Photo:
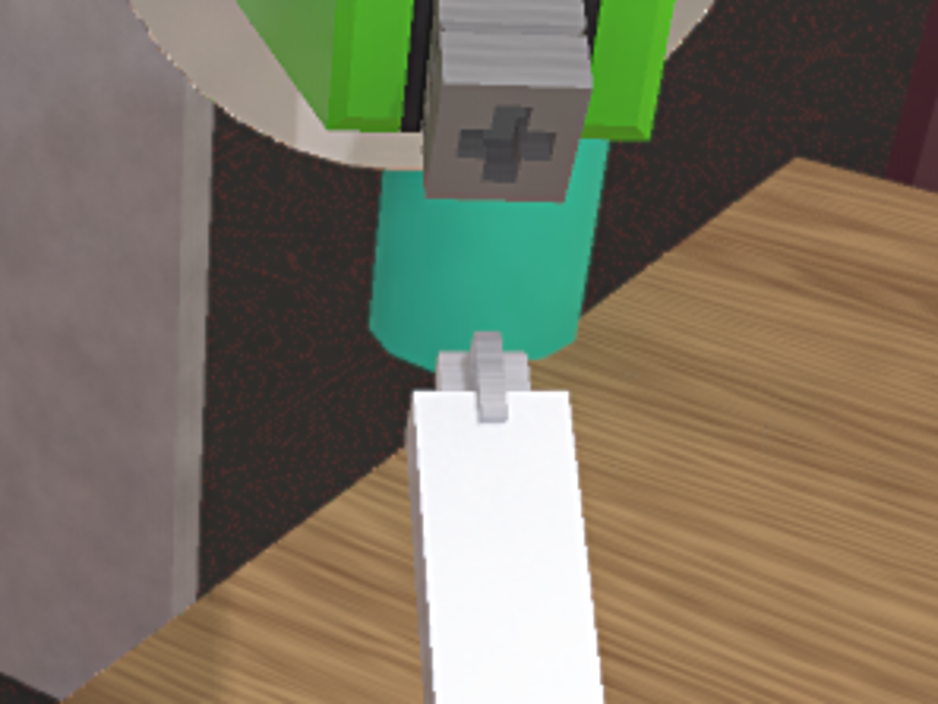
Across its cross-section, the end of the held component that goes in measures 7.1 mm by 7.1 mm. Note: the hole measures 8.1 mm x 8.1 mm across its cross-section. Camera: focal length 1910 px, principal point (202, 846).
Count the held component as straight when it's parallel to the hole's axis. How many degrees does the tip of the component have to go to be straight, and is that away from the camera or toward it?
4°, away from the camera
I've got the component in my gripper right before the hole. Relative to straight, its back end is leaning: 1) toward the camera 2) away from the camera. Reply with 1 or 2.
2
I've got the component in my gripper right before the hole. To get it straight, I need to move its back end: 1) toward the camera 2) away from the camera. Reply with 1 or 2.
1
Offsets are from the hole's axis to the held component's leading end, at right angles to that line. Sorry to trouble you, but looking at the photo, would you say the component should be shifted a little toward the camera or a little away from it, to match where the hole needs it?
toward
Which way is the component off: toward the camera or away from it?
Away from the camera, 2.1 mm.
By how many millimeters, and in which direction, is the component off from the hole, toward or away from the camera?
2.1 mm away from the camera
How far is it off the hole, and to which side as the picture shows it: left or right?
3.3 mm to the left
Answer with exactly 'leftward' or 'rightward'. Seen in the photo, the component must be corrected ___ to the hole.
rightward
